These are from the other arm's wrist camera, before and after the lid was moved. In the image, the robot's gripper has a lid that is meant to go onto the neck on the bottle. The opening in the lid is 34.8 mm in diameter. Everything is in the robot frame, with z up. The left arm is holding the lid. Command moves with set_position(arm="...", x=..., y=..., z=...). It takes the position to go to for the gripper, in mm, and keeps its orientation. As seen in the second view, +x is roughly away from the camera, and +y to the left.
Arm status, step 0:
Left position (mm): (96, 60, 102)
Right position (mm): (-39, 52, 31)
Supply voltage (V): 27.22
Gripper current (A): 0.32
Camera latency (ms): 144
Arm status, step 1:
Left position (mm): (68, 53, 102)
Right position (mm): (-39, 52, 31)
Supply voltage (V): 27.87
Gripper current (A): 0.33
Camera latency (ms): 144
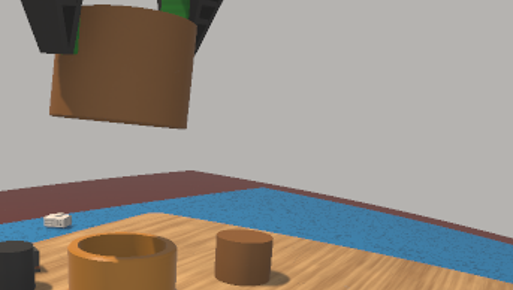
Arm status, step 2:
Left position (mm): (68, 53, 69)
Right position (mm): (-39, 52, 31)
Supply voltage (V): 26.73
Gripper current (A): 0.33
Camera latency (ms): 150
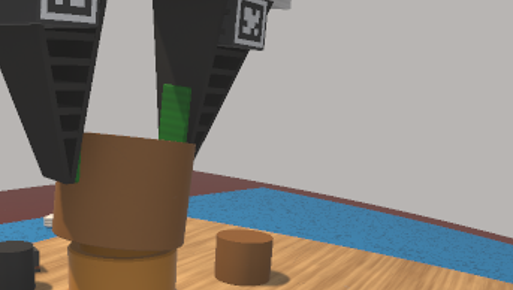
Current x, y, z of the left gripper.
(68, 53, 69)
